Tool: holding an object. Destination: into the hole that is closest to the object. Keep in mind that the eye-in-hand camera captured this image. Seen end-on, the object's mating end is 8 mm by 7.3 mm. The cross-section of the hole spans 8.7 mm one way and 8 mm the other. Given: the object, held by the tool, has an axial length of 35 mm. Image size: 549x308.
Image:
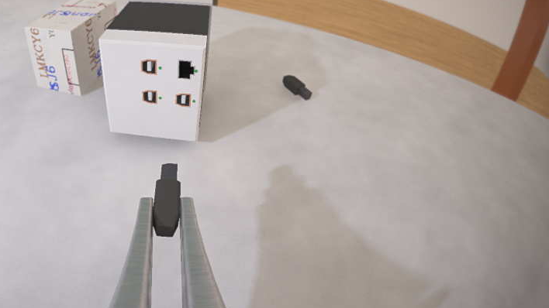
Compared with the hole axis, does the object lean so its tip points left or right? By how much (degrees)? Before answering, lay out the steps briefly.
Tip at (169, 168)
30 mm back along its center line: (165, 221)
If it were straight, that would be at (158, 222)
The difference has a component of 6.8 px right
At about 2.49 px/mm, that's 6.8 / 2.49 = 2.7 mm
Its tail end leans asin(2.7 / 30) = 5° that way, so its tip points left
Answer: Left, 5°
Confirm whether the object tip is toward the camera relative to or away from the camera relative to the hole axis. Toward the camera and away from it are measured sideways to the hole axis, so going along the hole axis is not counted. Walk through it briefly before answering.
Tip at (169, 168), hole at (183, 100)
Gap along the axis ≈ 61.1 mm
Pushed straight in, it lands at (183, 94)
Its miss has a component of 5.3 px toward the camera
Scale that way ≈ 1.29 px/mm
Offset = 5.3 / 1.29 = 4.1 mm
Answer: Toward
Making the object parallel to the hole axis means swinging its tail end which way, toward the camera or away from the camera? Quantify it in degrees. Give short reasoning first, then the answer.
If it were straight, the object would be seen about 50° from end-on
It's seen about 47° from end-on
Its tail end leans 50 - 47 = 3° toward the camera, so its tip points away from the camera
Answer: Away, 3°
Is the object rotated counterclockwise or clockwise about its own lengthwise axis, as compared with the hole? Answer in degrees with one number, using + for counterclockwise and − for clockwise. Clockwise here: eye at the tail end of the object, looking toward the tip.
-1
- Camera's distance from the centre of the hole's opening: 19.1 cm
